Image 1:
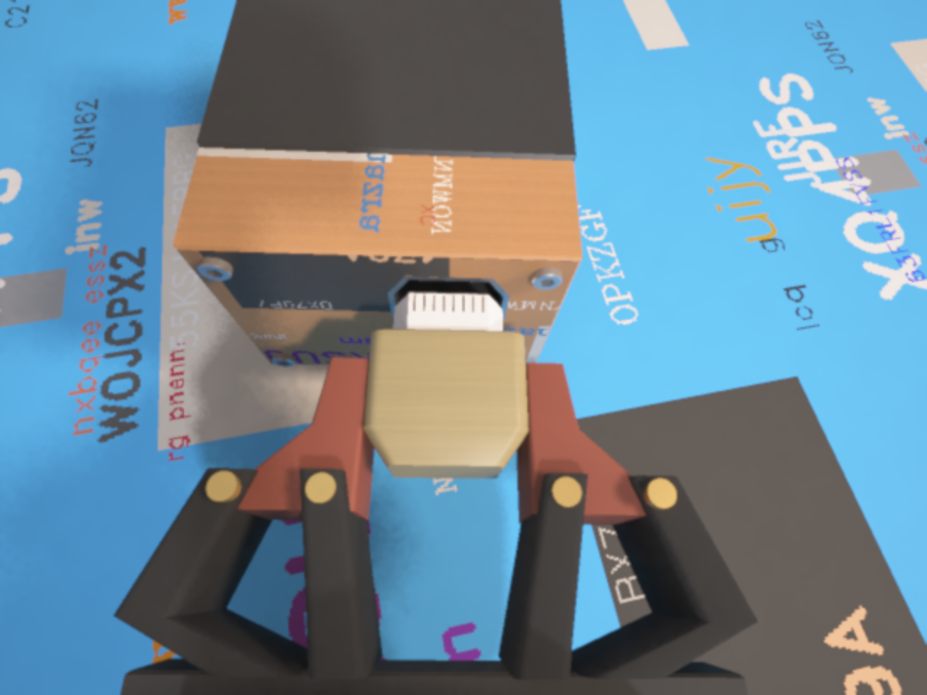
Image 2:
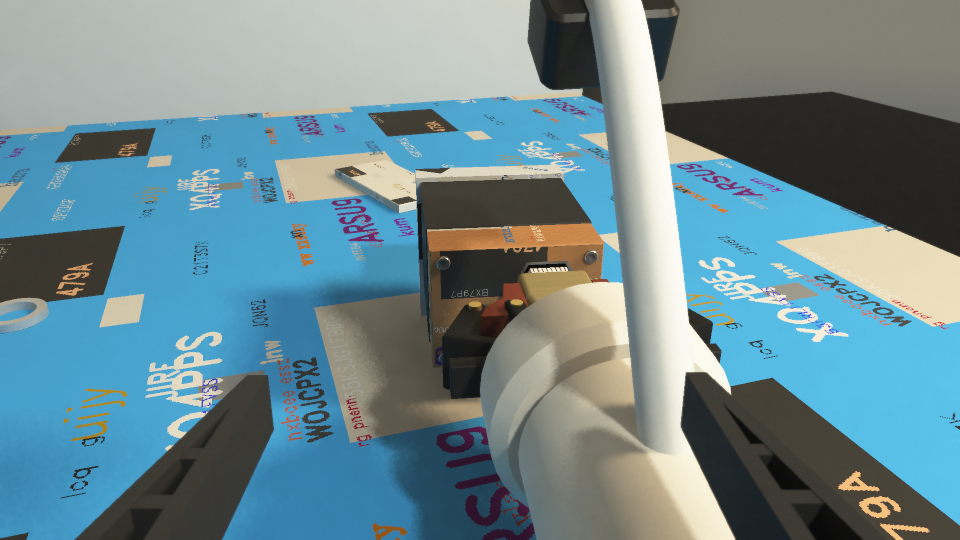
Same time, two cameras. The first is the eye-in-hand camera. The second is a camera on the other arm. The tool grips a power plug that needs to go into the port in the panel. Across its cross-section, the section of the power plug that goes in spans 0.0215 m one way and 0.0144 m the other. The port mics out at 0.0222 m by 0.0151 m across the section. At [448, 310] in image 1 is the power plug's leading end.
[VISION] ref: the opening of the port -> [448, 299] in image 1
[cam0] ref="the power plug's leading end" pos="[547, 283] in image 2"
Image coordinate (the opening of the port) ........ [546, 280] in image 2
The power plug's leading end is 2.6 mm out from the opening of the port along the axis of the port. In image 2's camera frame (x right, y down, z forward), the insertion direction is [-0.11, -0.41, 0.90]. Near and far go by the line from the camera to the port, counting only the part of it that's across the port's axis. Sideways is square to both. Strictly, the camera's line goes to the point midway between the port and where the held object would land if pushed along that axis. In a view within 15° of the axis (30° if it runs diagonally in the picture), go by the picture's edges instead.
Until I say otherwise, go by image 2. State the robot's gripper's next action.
It's lined up and straight, so push it straight in.
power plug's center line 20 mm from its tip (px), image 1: [446, 405]
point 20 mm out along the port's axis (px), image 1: [446, 392]
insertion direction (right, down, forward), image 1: [0.01, -0.92, 0.40]
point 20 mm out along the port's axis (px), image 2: [556, 302]
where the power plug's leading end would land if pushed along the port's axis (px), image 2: [546, 280]
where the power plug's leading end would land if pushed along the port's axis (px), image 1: [448, 299]

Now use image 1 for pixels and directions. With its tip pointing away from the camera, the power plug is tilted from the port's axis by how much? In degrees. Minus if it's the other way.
0.0
